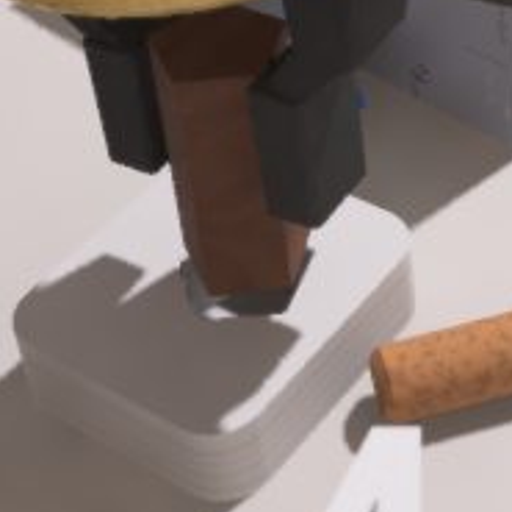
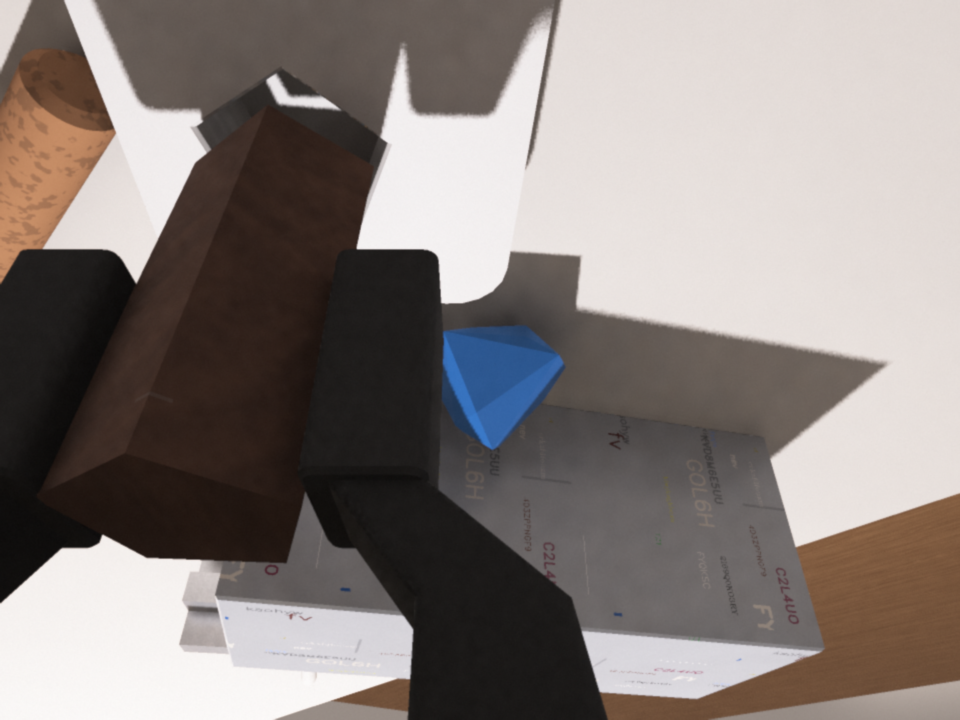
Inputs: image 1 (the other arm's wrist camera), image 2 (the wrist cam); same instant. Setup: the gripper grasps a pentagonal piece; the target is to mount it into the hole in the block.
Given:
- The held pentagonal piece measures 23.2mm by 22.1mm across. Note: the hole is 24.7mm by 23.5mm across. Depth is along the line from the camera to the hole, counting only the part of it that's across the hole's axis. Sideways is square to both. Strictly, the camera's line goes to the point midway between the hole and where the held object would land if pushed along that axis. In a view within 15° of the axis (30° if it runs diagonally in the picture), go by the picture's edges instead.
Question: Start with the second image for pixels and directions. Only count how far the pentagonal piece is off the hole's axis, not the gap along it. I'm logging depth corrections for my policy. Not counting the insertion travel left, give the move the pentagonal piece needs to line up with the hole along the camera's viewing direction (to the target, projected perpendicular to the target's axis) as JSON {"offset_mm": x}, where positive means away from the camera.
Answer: {"offset_mm": -1.5}

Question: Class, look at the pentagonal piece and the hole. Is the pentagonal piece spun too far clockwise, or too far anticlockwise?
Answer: anticlockwise

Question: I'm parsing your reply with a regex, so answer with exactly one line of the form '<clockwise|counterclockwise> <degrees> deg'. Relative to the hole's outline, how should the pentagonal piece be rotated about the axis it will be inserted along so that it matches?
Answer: clockwise 5 deg
